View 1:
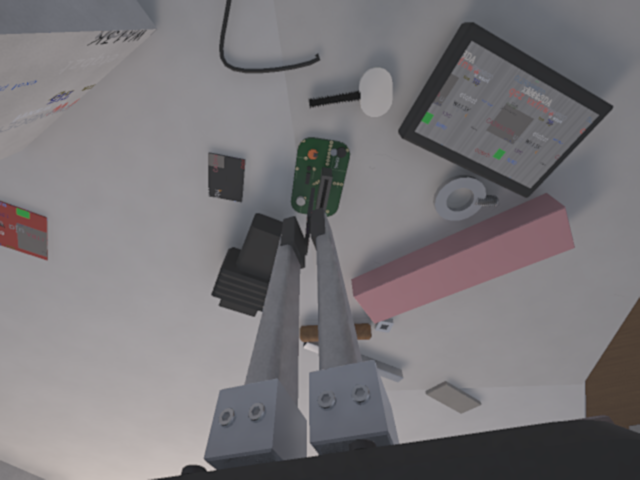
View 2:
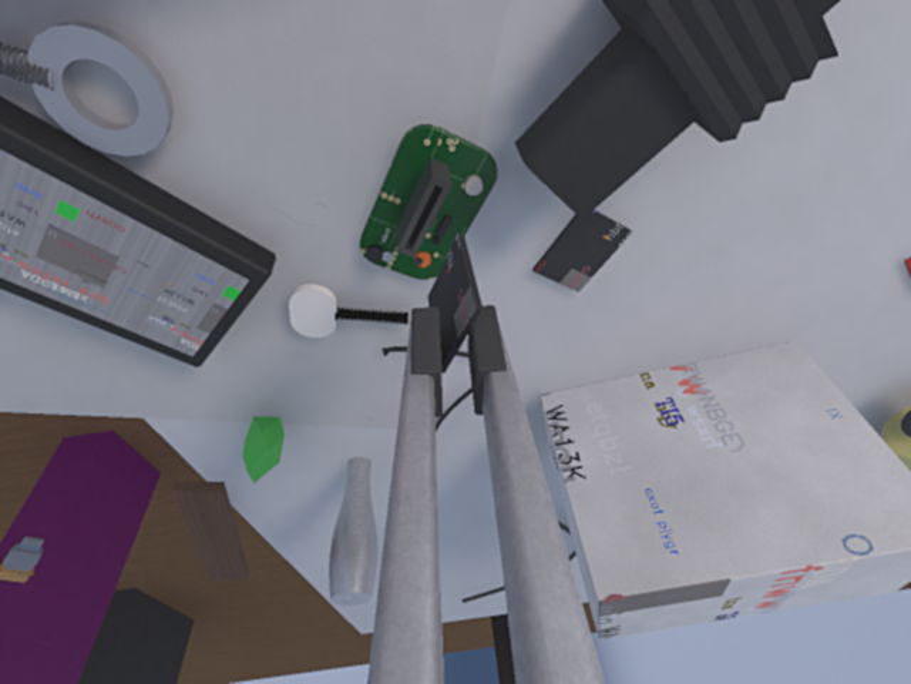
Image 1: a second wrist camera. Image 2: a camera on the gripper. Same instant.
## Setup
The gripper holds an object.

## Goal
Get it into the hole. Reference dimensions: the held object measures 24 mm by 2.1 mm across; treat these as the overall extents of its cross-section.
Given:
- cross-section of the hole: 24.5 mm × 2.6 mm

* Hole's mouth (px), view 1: (323, 196)
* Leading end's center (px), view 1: (311, 206)
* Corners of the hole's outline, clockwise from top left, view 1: (324, 179), (328, 179), (322, 213), (318, 212)
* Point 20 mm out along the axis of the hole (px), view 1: (323, 212)
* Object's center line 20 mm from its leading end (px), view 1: (308, 224)
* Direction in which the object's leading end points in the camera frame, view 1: [0.08, -0.55, 0.83]
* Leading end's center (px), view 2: (444, 267)
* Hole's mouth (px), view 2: (422, 219)
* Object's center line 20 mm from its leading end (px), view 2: (453, 311)
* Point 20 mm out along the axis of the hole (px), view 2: (425, 255)
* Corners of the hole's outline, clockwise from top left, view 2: (435, 184), (443, 188), (411, 250), (404, 248)
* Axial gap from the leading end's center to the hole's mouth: 19 mm
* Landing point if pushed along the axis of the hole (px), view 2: (440, 233)
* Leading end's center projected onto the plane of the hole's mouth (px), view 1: (312, 191)
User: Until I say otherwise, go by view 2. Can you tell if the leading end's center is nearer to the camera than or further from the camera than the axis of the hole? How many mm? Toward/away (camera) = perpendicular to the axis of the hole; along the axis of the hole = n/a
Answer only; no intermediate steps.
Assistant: Further, 6 mm
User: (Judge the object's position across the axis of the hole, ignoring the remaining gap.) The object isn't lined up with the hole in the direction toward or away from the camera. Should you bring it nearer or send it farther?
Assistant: Nearer
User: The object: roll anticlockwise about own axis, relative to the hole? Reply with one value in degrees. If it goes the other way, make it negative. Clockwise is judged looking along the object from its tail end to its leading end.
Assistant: 3.9
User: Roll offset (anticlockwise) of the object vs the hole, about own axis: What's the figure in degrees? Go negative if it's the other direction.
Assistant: 3.9
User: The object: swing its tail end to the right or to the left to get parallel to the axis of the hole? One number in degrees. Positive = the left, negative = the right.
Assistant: 2.1
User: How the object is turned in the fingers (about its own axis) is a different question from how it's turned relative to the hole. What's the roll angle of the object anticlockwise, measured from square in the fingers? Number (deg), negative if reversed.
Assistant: -23.2
